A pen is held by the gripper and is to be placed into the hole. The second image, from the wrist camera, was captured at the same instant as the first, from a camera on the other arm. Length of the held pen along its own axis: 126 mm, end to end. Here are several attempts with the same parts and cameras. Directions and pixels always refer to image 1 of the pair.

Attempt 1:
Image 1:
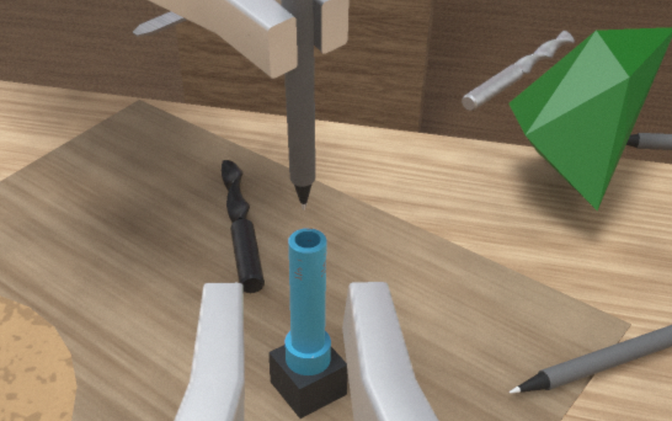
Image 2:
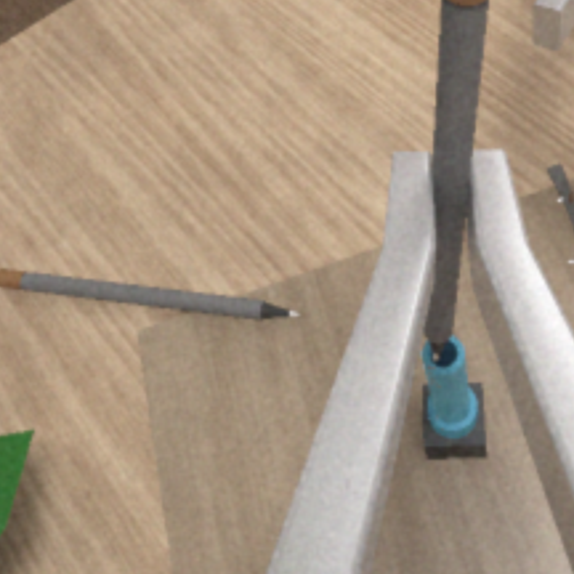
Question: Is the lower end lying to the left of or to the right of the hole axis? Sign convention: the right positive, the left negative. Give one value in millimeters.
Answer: -1.1
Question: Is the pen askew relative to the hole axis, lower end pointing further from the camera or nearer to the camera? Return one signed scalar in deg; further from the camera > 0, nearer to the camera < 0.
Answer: 10
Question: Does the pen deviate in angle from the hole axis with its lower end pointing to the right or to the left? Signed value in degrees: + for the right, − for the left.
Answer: 1
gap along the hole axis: 8.2 mm

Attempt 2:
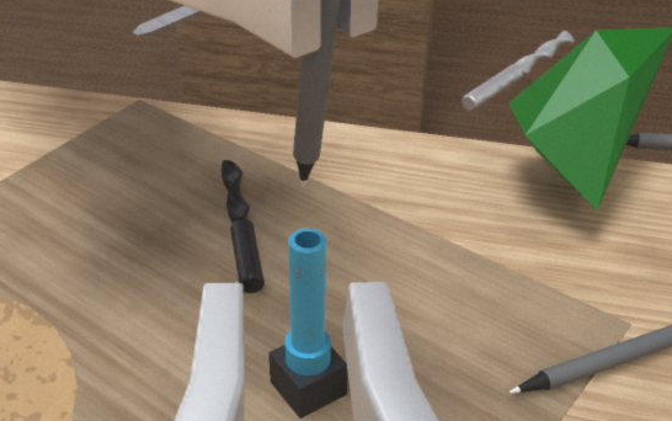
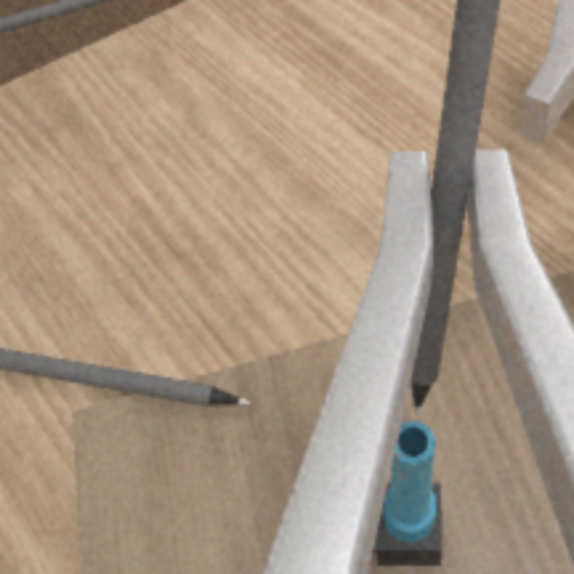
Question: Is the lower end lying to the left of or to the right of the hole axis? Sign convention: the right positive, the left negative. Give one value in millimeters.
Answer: -1.2
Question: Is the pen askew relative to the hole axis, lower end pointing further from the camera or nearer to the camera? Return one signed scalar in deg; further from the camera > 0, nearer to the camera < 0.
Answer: 15
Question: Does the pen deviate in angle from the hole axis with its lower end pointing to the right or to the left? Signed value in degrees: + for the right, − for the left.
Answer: -4
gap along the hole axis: 19.5 mm

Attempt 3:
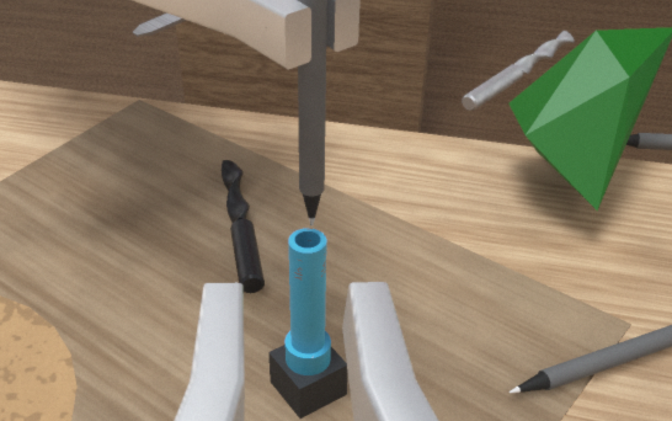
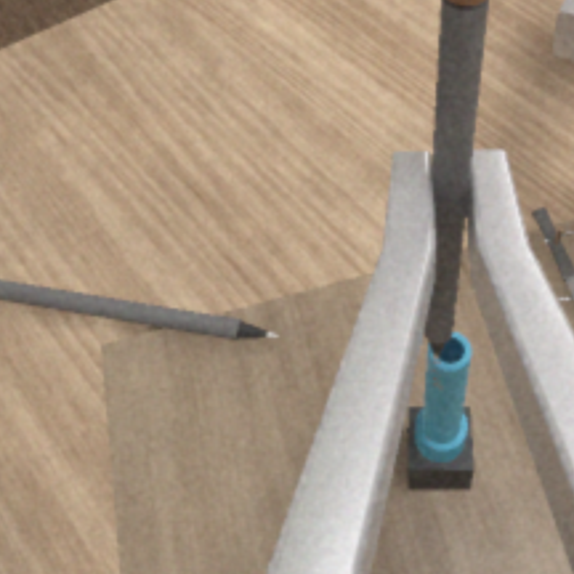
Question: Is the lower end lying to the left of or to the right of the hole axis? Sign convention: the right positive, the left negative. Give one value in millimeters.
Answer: 1.3
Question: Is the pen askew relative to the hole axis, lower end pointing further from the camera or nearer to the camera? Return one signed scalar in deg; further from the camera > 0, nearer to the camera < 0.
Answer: 0
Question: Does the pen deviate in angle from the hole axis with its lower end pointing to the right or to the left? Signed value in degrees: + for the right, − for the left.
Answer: 0
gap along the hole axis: 1.5 mm

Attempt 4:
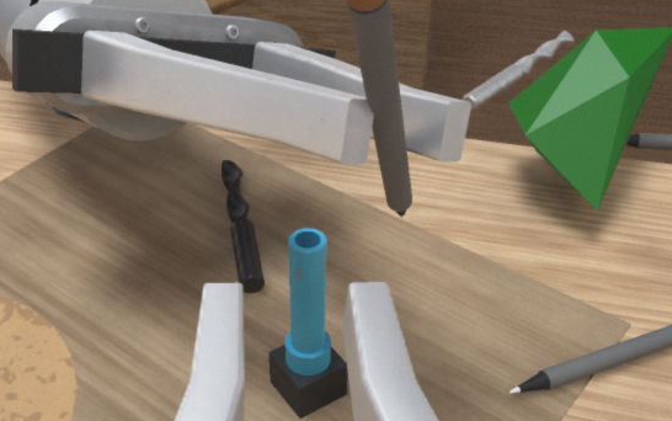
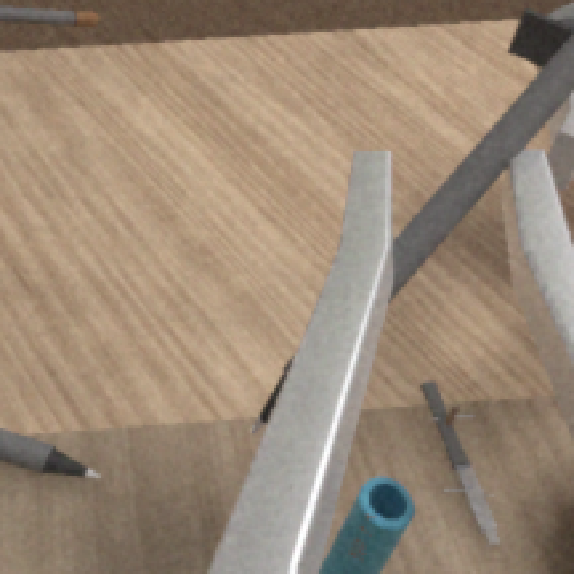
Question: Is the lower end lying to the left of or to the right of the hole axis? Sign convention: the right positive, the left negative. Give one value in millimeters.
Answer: 28.3
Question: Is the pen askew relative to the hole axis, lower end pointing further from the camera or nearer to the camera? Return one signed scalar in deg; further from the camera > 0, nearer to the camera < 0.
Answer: 31
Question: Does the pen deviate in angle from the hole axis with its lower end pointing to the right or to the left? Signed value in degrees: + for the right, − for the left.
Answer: 7
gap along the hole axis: 1.7 mm

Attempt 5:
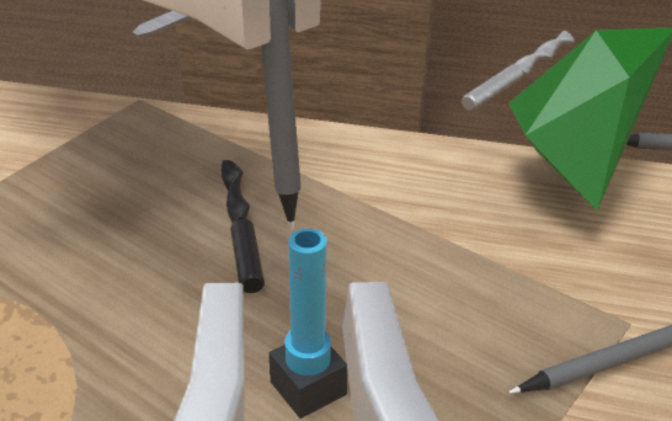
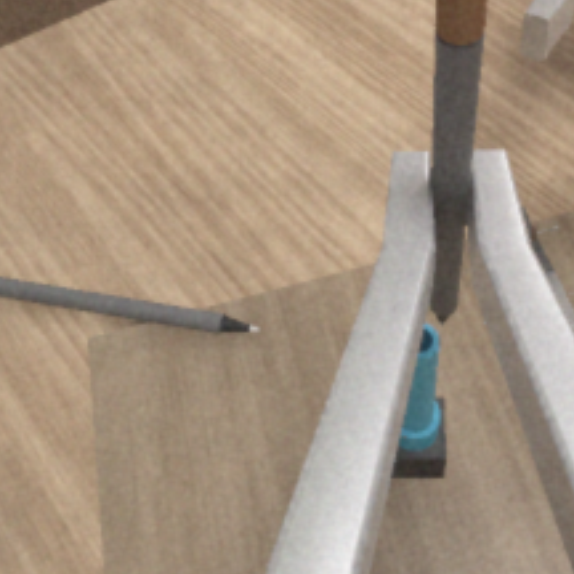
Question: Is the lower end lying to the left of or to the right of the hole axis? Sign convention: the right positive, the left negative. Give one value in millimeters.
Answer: -4.7
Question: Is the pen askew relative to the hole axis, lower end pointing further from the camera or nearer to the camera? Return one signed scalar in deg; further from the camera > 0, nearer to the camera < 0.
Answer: -8
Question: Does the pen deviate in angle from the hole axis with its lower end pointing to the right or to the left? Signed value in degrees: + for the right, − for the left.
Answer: 3
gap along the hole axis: 6.9 mm

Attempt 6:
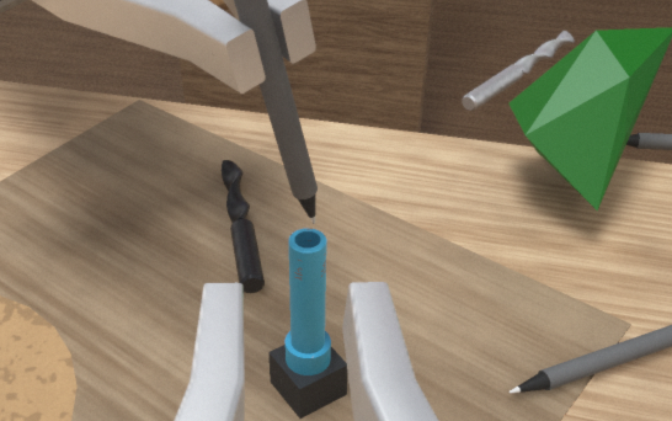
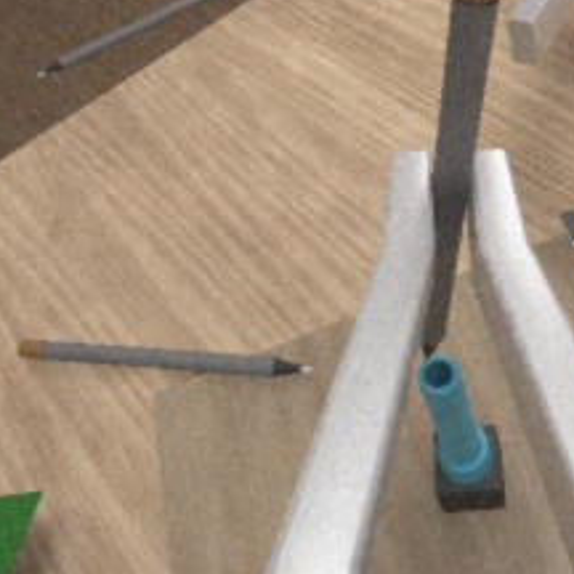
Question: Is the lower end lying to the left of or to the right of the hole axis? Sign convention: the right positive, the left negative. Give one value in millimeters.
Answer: 2.0
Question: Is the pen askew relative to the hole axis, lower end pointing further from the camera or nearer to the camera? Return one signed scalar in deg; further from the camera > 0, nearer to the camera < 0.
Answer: 8
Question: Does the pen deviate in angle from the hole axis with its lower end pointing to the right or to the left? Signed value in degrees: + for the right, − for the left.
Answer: 11
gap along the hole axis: 6.1 mm
